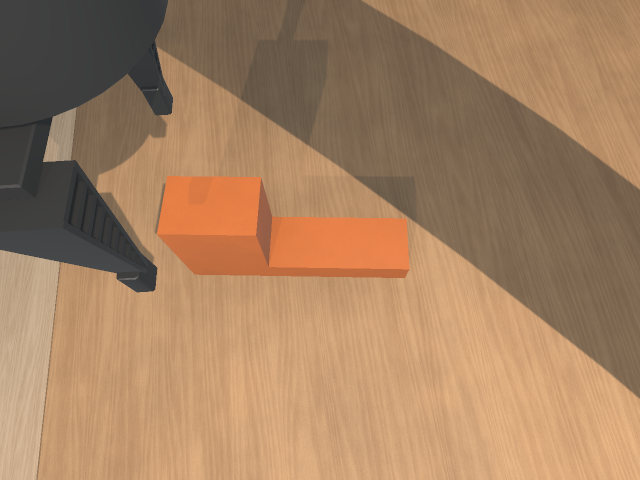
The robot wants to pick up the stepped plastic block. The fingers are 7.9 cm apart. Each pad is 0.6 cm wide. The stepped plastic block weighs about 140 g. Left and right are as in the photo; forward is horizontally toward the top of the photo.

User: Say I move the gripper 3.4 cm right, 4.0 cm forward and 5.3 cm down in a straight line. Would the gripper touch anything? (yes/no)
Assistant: yes
